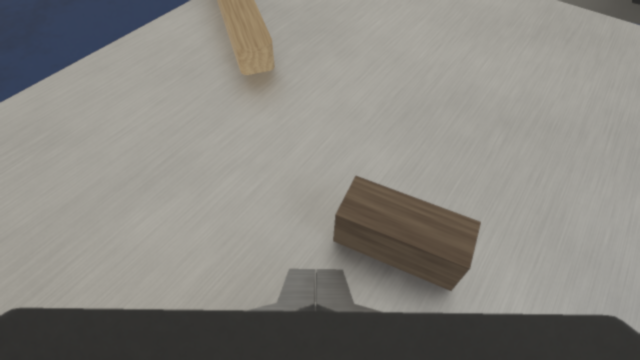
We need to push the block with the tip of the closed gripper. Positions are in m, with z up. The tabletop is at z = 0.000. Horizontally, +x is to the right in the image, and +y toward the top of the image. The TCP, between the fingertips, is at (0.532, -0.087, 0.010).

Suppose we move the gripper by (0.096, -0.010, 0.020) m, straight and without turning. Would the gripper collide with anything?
No.
